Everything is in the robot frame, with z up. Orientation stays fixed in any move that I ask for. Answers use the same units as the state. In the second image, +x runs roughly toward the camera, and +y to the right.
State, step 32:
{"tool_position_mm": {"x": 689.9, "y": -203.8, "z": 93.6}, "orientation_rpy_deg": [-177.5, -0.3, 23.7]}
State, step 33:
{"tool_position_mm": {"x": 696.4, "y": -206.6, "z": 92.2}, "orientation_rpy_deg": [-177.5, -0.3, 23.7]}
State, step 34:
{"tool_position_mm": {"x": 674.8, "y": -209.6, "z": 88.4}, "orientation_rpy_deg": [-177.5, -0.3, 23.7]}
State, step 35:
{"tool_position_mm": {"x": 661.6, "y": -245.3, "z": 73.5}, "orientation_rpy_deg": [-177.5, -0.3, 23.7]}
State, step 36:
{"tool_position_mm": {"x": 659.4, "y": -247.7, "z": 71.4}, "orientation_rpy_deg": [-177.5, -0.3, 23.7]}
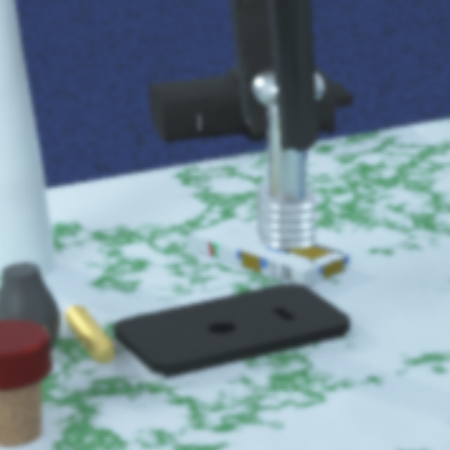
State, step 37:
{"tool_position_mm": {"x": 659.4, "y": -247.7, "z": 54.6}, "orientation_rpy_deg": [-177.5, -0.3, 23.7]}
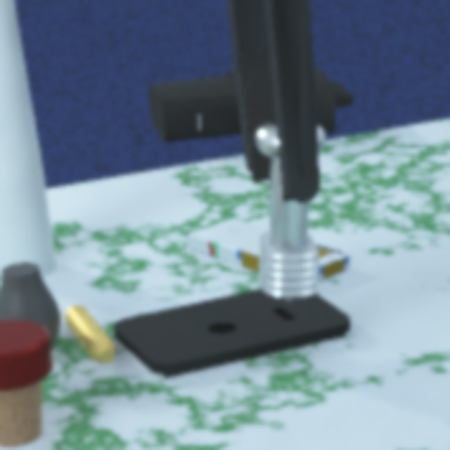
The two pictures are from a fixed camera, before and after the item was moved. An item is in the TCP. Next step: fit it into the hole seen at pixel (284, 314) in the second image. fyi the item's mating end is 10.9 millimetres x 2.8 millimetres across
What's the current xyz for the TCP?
{"x": 659.4, "y": -247.7, "z": 54.6}
